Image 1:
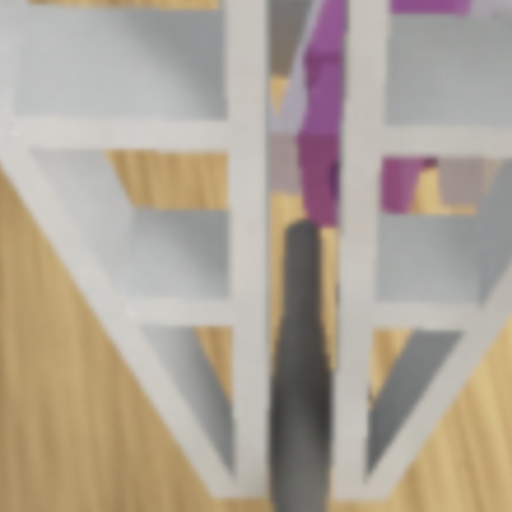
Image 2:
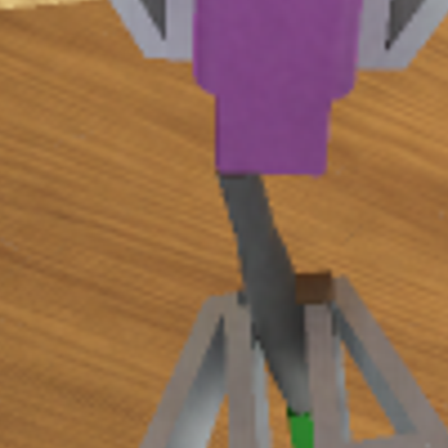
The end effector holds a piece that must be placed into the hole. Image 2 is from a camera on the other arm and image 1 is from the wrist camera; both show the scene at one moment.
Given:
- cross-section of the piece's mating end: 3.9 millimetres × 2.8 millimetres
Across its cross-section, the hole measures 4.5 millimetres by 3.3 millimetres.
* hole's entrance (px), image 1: [351, 184]
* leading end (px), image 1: [303, 239]
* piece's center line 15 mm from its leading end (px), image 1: [301, 381]
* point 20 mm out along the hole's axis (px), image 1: [293, 370]
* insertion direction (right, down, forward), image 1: [0.19, -0.73, 0.66]
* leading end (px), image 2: [235, 160]
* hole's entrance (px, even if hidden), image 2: [272, 126]
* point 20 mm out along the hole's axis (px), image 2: [264, 296]
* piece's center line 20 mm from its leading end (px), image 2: [281, 323]
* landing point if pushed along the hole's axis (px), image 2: [236, 112]
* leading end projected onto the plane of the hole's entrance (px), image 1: [318, 193]
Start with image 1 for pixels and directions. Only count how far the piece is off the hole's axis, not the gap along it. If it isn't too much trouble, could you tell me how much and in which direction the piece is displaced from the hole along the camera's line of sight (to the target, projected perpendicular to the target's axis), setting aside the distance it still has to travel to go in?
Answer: 1.9 mm away from the camera
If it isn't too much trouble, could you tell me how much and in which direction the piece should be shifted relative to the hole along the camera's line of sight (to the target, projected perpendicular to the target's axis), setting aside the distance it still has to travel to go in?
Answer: 1.9 mm toward the camera
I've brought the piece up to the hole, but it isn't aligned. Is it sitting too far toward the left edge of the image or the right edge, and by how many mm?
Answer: The left edge, 2.1 mm
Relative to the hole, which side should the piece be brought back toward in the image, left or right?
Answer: Right
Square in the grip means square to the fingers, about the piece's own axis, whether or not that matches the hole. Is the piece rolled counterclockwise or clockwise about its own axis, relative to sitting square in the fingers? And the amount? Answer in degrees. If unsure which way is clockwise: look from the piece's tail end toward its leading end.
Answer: counterclockwise, 6°
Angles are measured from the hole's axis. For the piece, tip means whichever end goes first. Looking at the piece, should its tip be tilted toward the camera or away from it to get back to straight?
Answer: toward
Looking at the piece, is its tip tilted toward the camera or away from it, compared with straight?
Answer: away
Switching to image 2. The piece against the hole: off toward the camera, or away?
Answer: away
